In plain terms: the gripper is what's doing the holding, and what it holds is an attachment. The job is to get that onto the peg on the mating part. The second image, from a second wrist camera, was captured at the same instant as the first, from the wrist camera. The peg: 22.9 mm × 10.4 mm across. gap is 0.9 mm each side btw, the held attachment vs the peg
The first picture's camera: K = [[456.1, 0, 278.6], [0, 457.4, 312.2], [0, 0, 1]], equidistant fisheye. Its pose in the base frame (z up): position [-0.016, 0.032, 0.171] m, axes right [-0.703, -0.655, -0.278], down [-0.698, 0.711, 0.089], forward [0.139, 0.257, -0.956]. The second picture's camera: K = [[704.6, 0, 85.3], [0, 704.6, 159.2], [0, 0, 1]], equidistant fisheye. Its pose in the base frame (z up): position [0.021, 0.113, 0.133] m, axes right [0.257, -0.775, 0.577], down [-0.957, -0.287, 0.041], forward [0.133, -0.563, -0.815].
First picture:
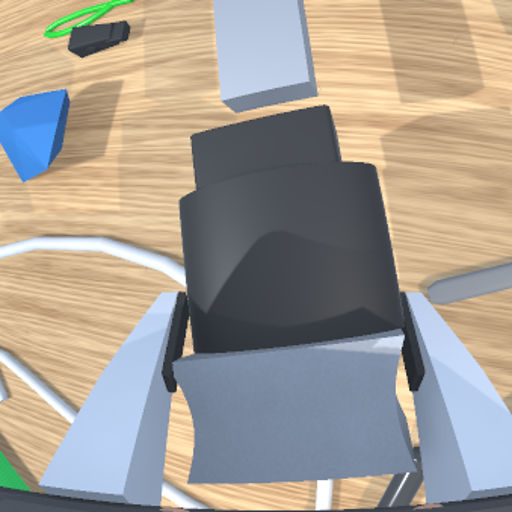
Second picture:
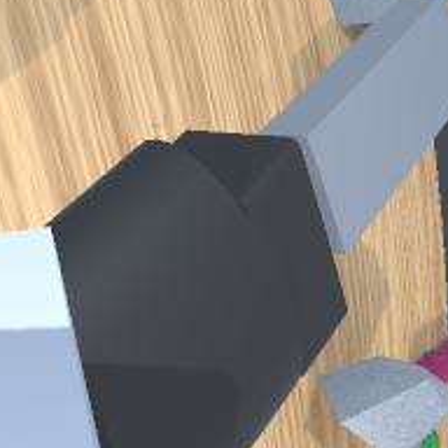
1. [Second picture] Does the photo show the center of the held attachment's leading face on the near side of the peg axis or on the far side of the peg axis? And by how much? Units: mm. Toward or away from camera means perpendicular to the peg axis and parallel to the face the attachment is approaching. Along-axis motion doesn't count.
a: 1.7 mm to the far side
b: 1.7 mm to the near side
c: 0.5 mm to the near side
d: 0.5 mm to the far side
b

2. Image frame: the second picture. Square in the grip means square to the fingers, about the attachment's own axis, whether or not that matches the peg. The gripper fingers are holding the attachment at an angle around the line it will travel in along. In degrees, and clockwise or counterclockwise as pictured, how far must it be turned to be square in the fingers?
12.4 degrees, clockwise

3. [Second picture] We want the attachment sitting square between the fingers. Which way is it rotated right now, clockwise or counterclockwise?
Right now it's rotated counterclockwise, by 12.4°.

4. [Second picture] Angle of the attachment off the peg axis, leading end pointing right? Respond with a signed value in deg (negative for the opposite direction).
-3.2

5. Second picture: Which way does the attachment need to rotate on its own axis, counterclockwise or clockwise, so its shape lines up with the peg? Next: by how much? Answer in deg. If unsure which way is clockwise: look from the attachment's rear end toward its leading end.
4.1° counterclockwise

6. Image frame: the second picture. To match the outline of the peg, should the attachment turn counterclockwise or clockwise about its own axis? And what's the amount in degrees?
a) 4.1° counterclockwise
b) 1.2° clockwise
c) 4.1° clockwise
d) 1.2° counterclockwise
a
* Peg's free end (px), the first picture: (270, 97)
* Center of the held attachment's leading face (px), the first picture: (266, 132)
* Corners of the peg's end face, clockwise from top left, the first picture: (220, 100), (309, 81), (318, 96), (235, 113)
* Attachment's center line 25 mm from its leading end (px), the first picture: (280, 229)
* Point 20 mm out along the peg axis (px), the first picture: (278, 171)
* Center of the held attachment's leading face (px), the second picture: (269, 224)
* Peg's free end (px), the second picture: (302, 196)
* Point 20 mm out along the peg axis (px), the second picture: (228, 273)
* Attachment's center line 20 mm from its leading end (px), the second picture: (192, 314)
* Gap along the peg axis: 9.7 mm
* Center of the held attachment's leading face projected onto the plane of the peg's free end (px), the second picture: (303, 188)
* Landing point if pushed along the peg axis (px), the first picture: (263, 98)
